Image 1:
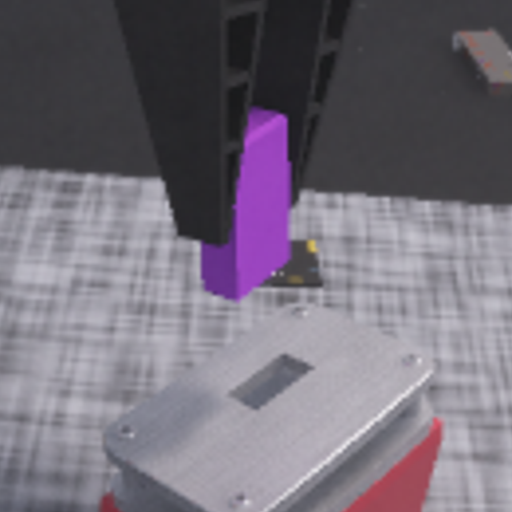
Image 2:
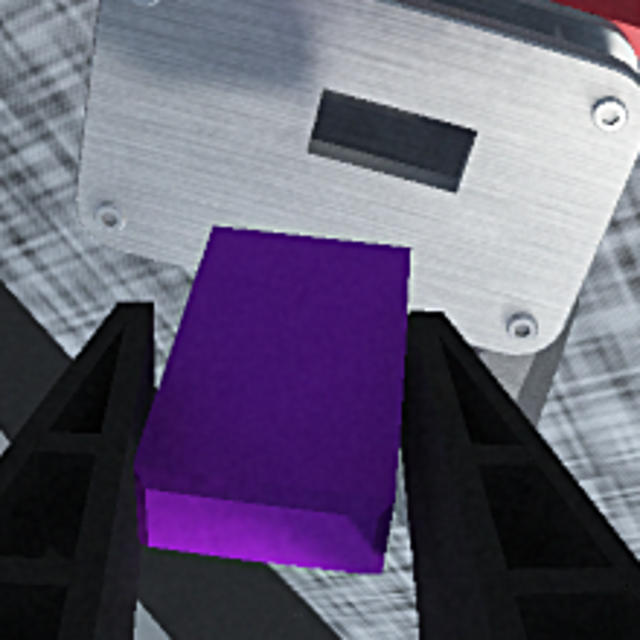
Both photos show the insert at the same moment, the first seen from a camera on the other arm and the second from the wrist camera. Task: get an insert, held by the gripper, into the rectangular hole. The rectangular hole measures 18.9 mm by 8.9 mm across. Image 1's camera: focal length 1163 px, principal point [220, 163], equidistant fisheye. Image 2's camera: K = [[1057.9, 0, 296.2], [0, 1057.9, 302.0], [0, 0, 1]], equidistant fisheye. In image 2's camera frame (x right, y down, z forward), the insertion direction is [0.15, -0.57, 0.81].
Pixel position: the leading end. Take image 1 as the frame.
[246, 279]
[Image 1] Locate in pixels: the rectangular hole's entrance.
[270, 380]
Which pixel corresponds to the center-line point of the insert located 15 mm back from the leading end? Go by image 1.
[244, 212]
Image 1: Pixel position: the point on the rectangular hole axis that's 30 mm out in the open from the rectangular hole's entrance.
[263, 263]
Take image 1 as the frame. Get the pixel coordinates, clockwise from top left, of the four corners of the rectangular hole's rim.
[225, 394], [284, 352], [314, 367], [256, 411]
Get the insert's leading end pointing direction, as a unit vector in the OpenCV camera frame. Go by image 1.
[0.03, 0.90, 0.44]
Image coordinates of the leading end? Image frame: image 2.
[309, 267]
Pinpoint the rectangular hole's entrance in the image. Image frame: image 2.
[391, 141]
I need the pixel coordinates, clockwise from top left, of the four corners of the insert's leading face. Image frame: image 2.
[226, 230], [398, 249], [391, 302], [225, 284]
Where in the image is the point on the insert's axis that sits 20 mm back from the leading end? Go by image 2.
[282, 408]
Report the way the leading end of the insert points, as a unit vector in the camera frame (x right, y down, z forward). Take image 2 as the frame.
[0.12, -0.59, 0.80]
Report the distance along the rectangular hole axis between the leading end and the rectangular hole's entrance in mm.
29.4 mm
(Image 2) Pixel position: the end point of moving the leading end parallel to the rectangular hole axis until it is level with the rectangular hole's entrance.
[345, 133]
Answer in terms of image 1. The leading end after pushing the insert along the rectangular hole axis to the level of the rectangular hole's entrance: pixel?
[255, 394]
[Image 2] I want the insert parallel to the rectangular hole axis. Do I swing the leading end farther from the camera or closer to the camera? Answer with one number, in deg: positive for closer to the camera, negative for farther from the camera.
-1
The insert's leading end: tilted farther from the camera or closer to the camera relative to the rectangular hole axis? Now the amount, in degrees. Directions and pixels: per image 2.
1° closer
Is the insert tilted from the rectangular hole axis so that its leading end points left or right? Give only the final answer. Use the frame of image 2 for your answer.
Left
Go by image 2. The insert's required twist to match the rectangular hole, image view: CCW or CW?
CW
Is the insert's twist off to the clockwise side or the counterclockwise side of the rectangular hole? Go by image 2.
counterclockwise
